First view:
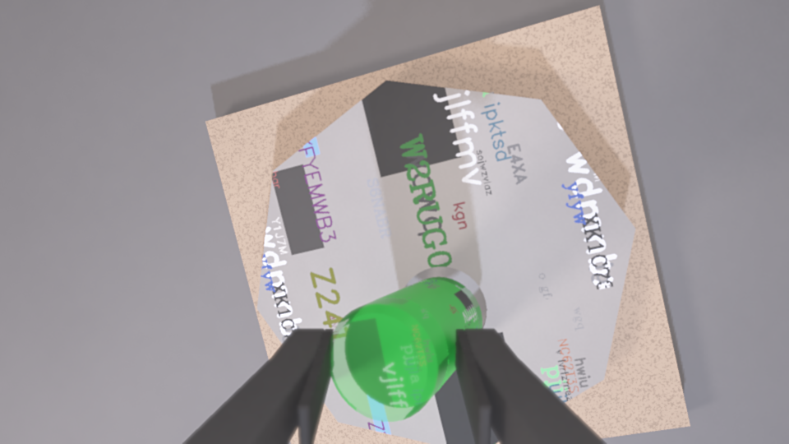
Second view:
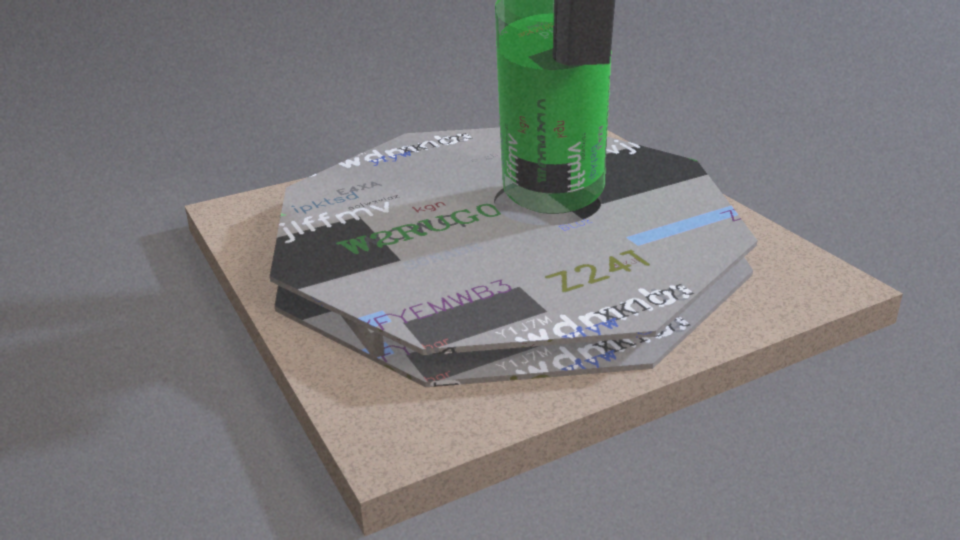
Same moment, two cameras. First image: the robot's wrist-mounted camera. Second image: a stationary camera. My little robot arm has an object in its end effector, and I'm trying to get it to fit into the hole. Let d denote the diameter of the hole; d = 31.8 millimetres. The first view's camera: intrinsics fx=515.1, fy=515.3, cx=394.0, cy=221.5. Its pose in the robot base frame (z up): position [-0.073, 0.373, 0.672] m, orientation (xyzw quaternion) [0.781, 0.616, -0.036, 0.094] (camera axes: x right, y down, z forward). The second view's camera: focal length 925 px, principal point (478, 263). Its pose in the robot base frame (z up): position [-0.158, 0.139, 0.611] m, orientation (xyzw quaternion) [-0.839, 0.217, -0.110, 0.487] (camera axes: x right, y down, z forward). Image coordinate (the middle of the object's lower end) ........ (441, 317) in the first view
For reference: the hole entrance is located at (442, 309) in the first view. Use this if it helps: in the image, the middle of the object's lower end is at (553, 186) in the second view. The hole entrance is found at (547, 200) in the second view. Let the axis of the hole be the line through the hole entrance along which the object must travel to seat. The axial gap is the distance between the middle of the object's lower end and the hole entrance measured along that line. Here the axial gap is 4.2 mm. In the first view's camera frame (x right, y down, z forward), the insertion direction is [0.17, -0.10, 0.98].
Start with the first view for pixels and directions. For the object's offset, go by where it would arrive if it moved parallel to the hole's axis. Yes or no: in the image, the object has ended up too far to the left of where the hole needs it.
No
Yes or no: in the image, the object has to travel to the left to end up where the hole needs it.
Yes
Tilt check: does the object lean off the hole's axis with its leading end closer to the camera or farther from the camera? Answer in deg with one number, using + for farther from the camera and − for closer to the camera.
1
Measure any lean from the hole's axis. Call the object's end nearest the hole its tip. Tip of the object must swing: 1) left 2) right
1
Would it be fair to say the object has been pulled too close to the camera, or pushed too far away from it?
pushed
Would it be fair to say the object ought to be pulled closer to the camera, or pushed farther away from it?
pulled
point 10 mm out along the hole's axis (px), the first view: (440, 317)
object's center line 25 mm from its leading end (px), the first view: (420, 333)
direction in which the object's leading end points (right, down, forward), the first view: [0.36, -0.02, 0.93]
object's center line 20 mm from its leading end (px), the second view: (553, 129)
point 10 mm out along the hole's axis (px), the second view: (548, 169)
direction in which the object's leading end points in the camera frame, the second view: [0.05, 0.74, 0.67]
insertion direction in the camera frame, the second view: [0.03, 0.86, 0.50]
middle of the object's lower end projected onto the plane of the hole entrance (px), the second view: (553, 199)
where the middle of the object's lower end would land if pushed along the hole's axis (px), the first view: (442, 314)
